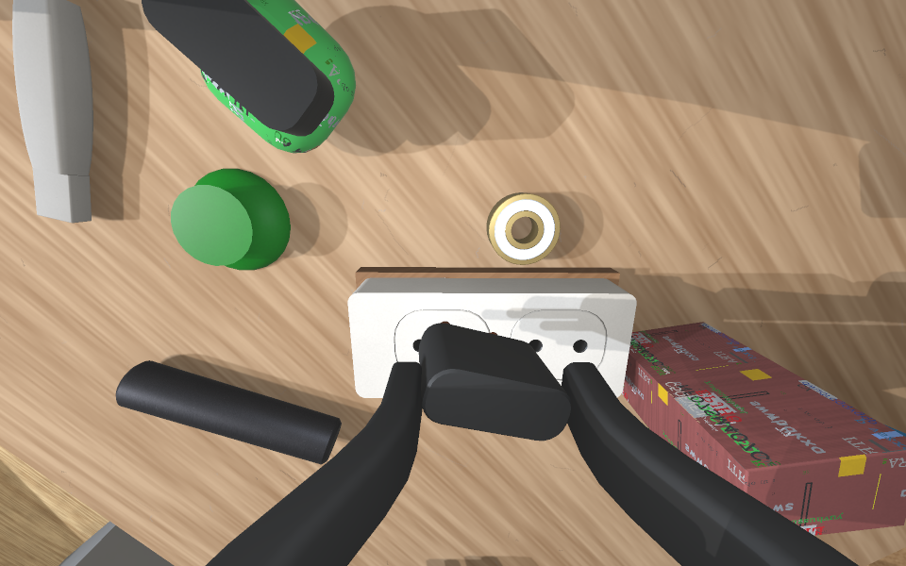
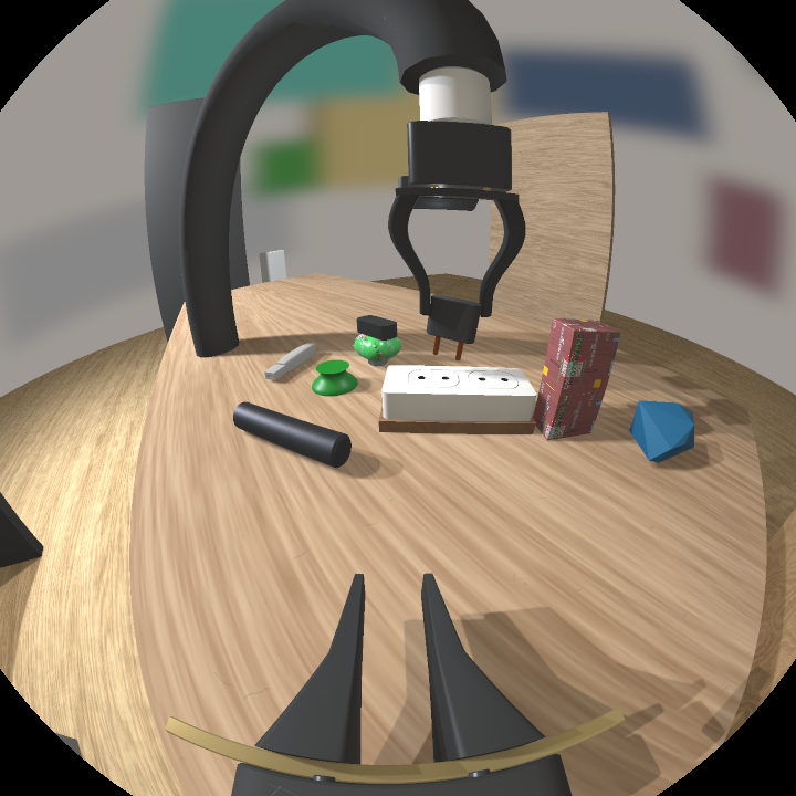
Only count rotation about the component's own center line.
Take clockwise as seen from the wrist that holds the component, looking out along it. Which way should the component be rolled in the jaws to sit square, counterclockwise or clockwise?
counterclockwise

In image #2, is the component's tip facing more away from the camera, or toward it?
away

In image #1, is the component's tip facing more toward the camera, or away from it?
away

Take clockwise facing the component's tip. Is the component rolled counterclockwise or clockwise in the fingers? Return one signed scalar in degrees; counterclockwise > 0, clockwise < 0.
+16.4
